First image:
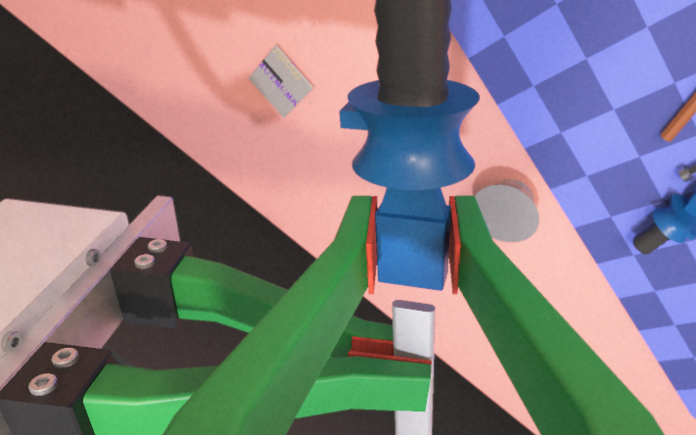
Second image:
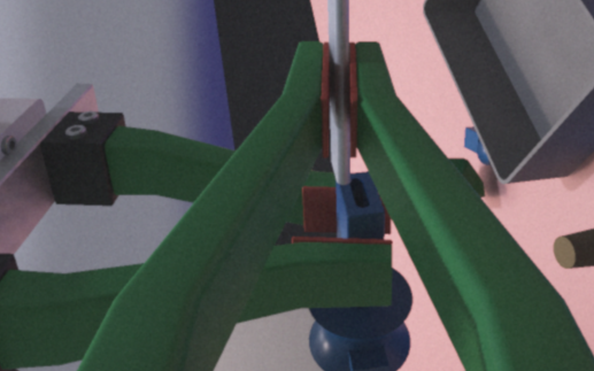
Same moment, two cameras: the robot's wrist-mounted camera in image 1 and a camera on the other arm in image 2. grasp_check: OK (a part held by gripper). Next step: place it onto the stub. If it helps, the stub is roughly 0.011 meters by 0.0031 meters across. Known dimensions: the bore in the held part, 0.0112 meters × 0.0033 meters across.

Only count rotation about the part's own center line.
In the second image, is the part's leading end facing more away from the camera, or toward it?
Toward
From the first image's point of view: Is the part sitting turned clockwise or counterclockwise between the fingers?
Clockwise
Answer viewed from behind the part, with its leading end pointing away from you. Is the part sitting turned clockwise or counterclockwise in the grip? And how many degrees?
Clockwise, 13 degrees
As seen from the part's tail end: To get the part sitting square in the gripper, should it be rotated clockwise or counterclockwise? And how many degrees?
Counterclockwise, 13 degrees
